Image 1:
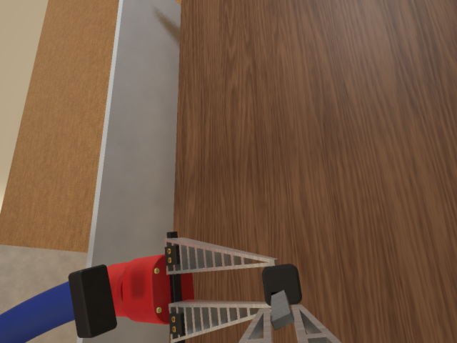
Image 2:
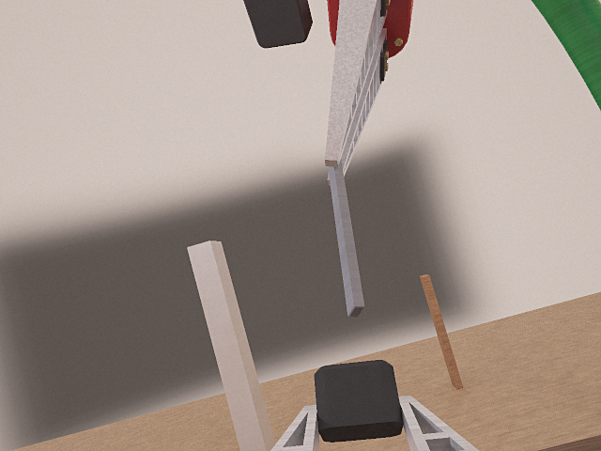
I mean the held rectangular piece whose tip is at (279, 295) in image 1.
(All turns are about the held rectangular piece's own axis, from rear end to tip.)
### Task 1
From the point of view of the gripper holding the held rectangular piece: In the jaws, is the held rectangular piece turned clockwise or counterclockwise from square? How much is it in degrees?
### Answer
Counterclockwise, 18 degrees
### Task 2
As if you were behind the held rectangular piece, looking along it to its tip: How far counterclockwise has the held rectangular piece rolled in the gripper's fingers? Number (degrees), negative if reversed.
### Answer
18
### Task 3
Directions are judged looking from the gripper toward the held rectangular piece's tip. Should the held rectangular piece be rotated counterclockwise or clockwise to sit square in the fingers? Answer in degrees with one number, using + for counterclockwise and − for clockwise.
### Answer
-18
